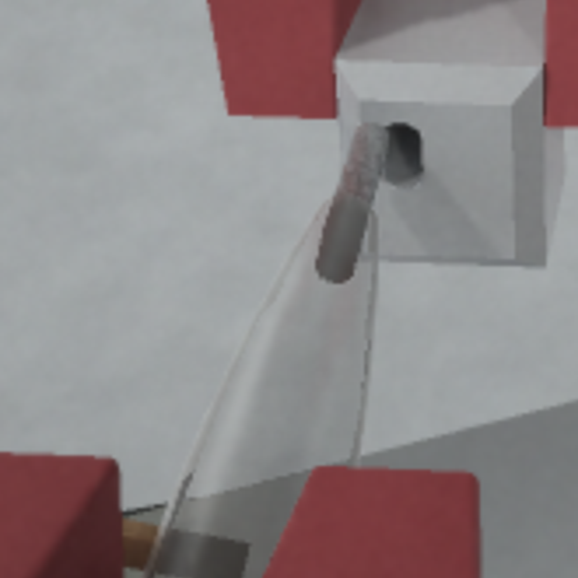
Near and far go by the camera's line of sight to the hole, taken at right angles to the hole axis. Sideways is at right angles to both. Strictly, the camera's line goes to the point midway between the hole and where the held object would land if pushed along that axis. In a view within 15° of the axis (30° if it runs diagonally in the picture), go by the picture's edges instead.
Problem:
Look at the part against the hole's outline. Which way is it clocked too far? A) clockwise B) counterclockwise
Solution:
A
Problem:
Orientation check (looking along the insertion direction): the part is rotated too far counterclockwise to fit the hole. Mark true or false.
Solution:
False
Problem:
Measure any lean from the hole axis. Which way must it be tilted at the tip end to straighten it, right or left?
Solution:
right
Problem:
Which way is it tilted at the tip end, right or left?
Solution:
left
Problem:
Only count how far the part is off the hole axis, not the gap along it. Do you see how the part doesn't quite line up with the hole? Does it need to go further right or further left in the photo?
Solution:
It needs to go further right.
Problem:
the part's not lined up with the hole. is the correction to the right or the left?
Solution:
to the right
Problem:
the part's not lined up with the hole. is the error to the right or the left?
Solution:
to the left
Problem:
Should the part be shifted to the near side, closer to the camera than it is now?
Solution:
No
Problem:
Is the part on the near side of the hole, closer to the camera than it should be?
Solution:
Yes
